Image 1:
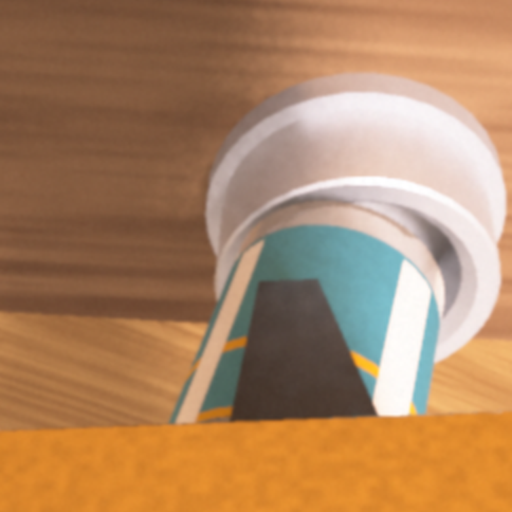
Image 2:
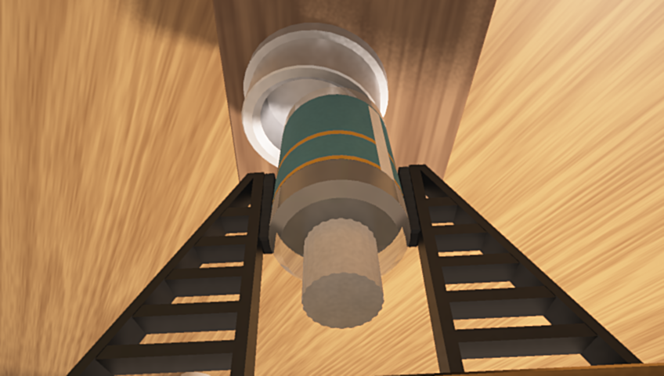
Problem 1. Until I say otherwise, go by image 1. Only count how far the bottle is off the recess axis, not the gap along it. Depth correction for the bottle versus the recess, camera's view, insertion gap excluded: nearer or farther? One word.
farther
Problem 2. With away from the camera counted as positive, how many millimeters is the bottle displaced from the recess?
-6.4 mm
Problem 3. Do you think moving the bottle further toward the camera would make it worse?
Yes
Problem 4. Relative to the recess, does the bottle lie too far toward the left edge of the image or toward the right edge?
It lies too far toward the left edge.
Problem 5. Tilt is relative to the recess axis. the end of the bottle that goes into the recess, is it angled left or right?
right
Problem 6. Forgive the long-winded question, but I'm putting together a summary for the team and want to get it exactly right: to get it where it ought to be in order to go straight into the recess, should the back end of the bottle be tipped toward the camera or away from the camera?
Away
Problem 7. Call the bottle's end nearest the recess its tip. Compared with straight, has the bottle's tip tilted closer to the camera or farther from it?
Farther from the camera.
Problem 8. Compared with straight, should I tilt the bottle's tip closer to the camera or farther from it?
Closer to the camera.
